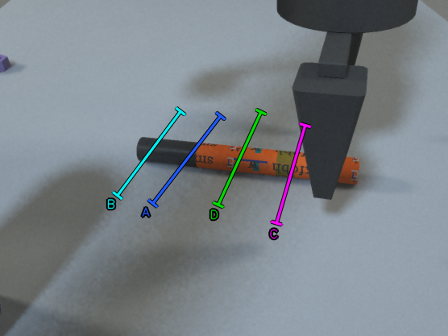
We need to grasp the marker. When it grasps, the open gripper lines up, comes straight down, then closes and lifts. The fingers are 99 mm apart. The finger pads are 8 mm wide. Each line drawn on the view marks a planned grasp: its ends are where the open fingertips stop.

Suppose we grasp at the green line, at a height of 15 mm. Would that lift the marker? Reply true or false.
false
